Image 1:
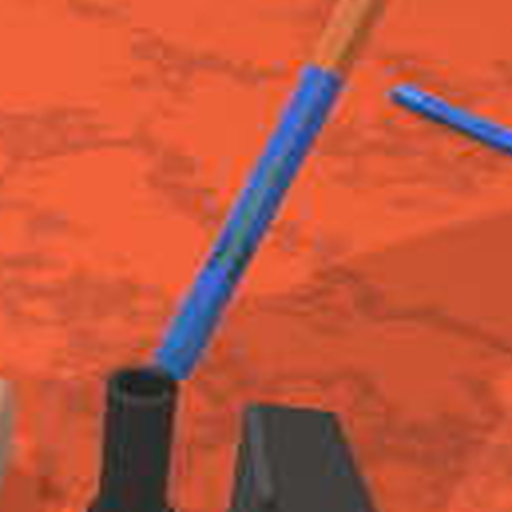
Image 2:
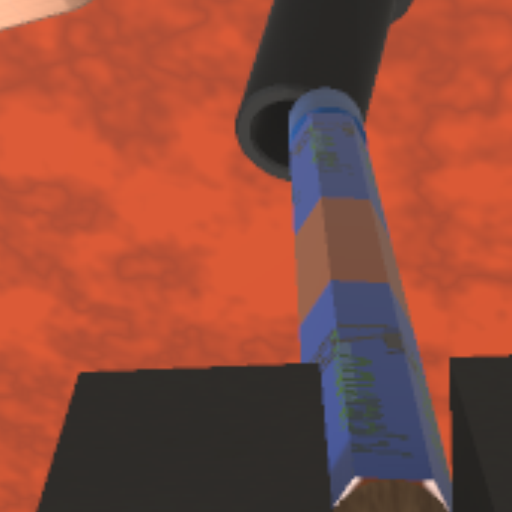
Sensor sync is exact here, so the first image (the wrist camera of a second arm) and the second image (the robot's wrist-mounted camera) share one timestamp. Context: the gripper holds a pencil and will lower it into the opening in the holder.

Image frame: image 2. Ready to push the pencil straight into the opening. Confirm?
No. Tilt the pencil's rear end 3° to the left and 32° further from the camera, pivoting on its leading end. Shift the pencil 2.4 mm to the left and 4.1 mm further from the camera. Then push it straight in.
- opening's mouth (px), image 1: [142, 383]
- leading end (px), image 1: [168, 373]
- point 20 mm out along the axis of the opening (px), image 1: [150, 284]
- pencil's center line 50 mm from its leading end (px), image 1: [303, 118]
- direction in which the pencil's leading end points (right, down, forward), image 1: [-0.46, 0.87, 0.20]
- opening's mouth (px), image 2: [296, 137]
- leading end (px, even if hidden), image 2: [325, 123]
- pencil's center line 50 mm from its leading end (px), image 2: [339, 218]
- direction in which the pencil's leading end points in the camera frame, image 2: [0.00, -0.20, 0.98]
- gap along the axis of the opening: 1.6 mm
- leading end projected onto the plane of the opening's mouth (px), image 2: [327, 113]
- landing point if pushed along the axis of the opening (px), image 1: [167, 381]
